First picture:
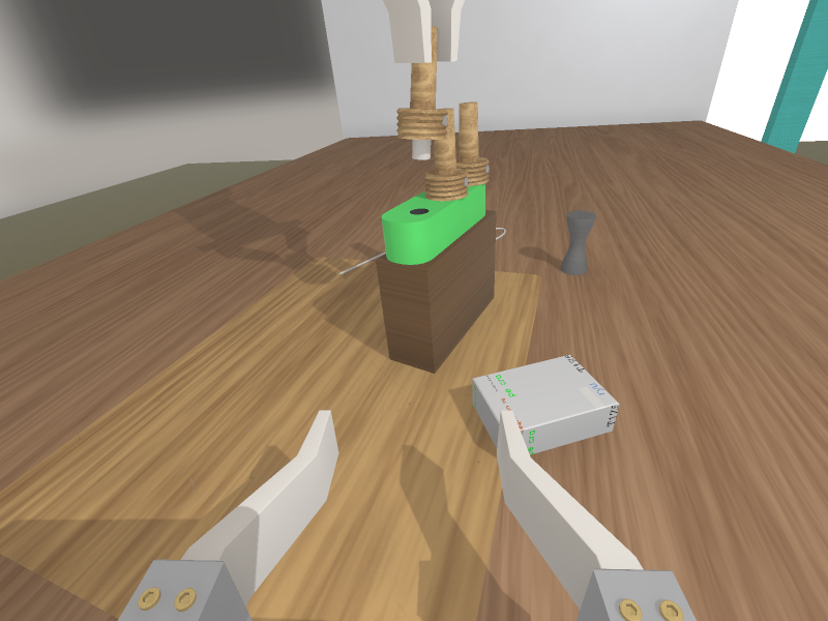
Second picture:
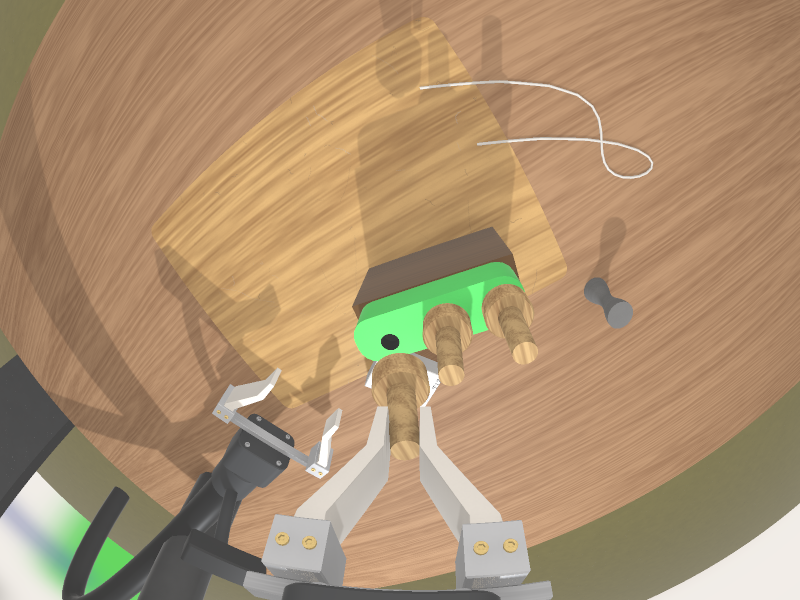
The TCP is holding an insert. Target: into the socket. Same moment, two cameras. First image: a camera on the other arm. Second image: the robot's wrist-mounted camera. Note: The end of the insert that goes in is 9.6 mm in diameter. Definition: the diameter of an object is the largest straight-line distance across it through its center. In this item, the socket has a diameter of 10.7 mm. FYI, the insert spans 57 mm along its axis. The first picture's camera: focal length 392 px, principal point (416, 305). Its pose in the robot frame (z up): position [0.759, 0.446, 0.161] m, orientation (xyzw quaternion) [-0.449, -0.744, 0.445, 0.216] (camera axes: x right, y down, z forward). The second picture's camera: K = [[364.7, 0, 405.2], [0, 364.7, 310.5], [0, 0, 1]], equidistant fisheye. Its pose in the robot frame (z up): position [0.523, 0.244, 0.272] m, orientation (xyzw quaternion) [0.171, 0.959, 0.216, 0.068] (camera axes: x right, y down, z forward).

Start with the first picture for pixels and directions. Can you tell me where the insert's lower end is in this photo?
(421, 158)

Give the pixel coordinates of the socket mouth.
(419, 211)

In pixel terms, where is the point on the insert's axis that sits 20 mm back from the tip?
(422, 116)

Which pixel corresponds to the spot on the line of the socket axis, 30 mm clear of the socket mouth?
(414, 154)

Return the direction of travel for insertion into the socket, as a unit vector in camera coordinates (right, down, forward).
[0.08, 0.86, 0.51]

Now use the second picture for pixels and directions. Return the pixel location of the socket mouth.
(390, 342)

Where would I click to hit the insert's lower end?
(398, 363)

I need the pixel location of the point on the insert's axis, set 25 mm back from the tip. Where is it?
(401, 395)

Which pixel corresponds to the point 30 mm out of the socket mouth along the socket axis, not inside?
(384, 373)

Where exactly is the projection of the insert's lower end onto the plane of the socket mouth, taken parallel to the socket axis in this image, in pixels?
(402, 337)

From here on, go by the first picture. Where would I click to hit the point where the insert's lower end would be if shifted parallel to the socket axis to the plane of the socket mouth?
(424, 207)

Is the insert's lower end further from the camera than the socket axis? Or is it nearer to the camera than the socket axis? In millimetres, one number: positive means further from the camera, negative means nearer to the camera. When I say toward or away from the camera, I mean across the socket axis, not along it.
7.1

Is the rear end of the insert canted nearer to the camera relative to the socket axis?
no

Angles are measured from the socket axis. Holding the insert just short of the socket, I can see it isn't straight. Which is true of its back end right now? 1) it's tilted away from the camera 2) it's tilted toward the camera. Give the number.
1

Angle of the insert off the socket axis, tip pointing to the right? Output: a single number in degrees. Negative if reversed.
-6

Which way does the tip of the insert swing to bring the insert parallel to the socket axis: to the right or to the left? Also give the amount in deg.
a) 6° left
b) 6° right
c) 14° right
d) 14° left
b

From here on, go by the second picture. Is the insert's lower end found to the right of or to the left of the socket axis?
right

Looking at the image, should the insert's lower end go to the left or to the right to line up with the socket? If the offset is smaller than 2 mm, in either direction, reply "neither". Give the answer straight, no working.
left
